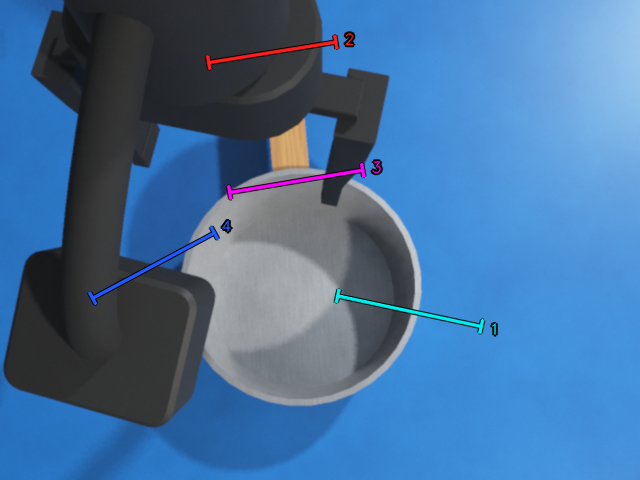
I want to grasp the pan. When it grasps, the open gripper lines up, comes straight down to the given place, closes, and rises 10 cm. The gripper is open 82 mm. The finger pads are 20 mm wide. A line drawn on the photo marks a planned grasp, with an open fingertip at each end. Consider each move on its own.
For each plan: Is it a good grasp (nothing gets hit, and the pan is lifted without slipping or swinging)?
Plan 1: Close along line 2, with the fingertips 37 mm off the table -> No
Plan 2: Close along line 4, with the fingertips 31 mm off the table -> No
